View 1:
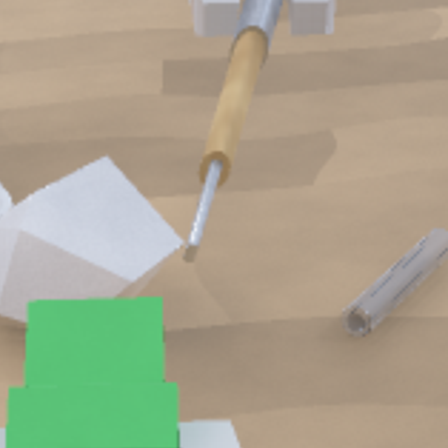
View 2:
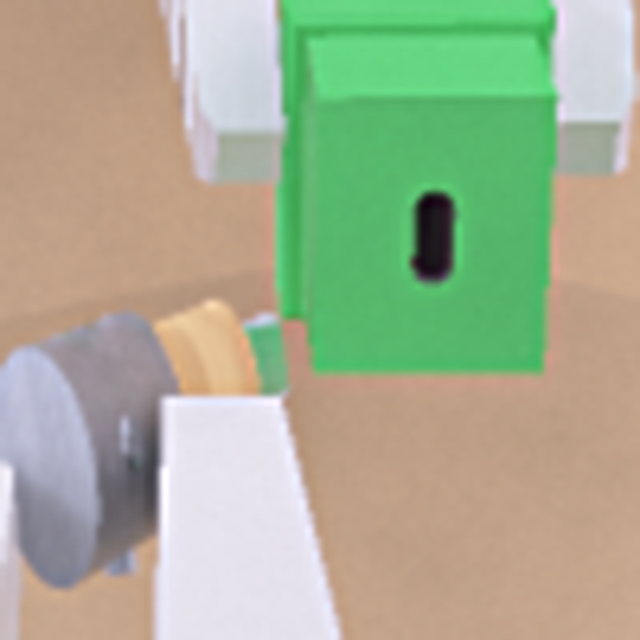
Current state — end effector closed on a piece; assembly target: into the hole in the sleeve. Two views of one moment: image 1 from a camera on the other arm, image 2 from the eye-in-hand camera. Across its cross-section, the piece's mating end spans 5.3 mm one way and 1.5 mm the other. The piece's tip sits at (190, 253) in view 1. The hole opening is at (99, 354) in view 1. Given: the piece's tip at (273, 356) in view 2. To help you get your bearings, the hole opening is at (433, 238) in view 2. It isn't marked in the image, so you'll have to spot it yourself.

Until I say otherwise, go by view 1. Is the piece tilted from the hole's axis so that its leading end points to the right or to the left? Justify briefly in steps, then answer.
Leading end at (190, 253)
30 mm back along its center line: (246, 60)
If it were straight, that would be at (185, 98)
The difference has a component of 58.4 px to the right
At about 7.31 px/mm, that's 58.4 / 7.31 = 8.0 mm
Its rear end leans asin(8.0 / 30) = 15° that way, so its leading end points to the left
Final answer: left
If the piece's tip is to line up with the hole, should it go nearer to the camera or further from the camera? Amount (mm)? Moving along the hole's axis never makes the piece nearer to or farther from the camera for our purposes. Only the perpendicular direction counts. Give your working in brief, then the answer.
View 1: leading end at (190, 253), hole at (99, 354)
View 2: leading end at (273, 356), hole at (433, 238)
Let g be the gap along the axis, d the offset away from view 1's camera, and s the offset to the right in view 1
s ≈ 11.5 mm
In view 1 it looks 13.0 mm out along the axis: 0.75 g - 0.66 d + 0.03 s = 13.0
In view 2 it looks 4.5 mm out along the axis: 0.35 g + 0.91 d - 0.23 s = 4.5
Solving: g = 17.8 mm, d = 1.0 mm
Final answer: nearer, 1.0 mm
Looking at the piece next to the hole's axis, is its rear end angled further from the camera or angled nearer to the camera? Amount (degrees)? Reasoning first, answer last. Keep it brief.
Leading end at (190, 253)
30 mm back along its center line: (246, 60)
If it were straight, that would be at (185, 98)
The difference has a component of 47.1 px nearer to the camera
At about 5.97 px/mm, that's 47.1 / 5.97 = 7.9 mm
Its rear end leans asin(7.9 / 30) = 15° that way, so its leading end points further from the camera
Final answer: nearer, 15 degrees
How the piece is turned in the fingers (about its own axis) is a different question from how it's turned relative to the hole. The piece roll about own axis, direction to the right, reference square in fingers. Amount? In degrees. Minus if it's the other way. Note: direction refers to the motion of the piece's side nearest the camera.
10
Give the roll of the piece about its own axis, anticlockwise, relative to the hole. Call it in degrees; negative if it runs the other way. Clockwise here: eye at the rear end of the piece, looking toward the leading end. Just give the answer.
11
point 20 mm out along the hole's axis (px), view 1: (101, 236)
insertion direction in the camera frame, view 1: [-0.01, 0.84, -0.55]
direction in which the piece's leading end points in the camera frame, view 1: [-0.27, 0.92, -0.28]
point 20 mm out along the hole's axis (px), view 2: (462, 350)
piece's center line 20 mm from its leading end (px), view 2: (193, 396)
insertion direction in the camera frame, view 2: [-0.01, -0.46, 0.89]
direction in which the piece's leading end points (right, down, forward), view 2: [0.26, -0.20, 0.94]
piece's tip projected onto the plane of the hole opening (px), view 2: (261, 256)
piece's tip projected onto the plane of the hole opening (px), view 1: (193, 358)
